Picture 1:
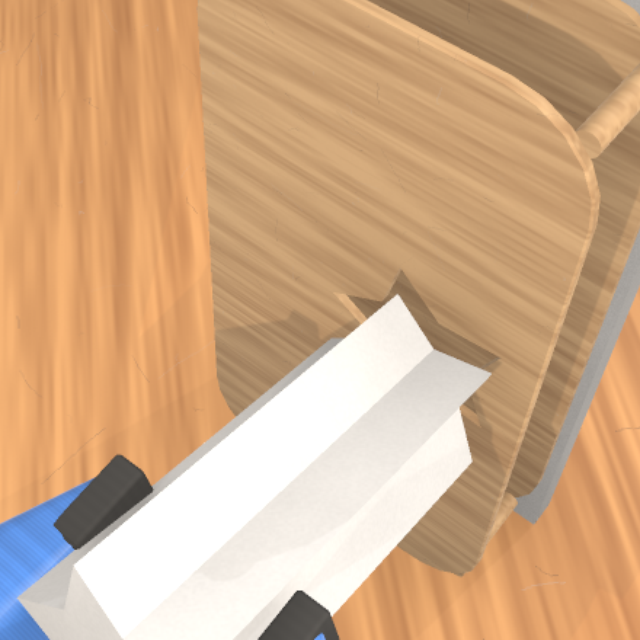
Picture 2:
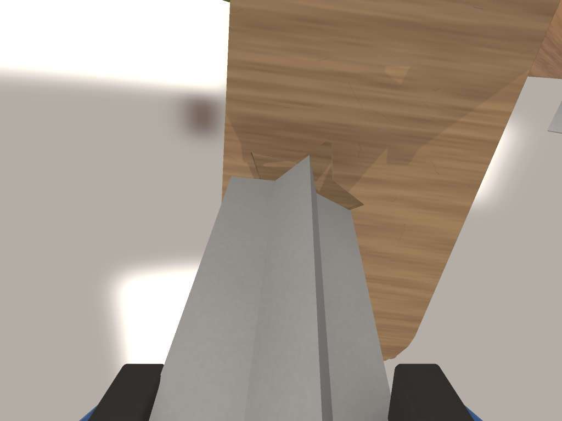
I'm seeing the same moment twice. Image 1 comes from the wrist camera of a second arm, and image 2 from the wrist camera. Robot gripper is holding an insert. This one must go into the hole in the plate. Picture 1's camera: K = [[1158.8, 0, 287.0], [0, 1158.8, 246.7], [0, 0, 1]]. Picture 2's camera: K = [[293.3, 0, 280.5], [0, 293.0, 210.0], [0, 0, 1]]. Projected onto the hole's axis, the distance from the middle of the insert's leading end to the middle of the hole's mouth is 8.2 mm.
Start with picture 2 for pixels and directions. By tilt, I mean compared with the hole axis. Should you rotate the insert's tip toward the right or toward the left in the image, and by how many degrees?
Toward the left, 2.8°
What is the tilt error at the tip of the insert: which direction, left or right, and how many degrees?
Right, 2.8°
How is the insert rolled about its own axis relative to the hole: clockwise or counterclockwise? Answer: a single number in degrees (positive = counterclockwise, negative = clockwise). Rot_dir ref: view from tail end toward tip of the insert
7.2
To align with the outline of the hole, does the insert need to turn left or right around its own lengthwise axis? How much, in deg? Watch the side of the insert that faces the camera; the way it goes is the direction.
7.2° right
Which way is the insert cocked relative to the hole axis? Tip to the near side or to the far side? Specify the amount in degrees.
13.3° to the near side
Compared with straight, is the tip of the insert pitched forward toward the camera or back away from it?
The tip is pitched forward toward the camera.
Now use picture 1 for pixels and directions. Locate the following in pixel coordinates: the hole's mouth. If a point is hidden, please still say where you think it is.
[417, 347]
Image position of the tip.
[411, 381]
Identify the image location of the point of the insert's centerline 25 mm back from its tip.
[338, 450]
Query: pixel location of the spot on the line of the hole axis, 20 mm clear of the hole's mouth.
[357, 412]
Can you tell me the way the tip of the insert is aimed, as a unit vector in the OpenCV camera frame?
[0.61, -0.43, 0.67]
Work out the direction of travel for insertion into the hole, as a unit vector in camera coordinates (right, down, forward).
[0.63, -0.59, 0.50]
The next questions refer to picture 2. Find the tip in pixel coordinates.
[286, 209]
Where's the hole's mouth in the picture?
[300, 196]
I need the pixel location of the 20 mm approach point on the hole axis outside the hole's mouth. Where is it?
[303, 224]
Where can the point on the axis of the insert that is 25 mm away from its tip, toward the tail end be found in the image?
[282, 273]
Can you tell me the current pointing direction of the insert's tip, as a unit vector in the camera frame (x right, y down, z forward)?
[0.05, -0.62, 0.79]
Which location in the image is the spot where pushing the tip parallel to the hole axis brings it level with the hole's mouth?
[286, 199]
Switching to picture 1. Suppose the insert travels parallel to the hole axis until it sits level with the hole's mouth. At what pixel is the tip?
[435, 354]
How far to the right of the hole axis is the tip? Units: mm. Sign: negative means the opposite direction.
3.7
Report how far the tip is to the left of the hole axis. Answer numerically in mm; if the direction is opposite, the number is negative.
-3.7
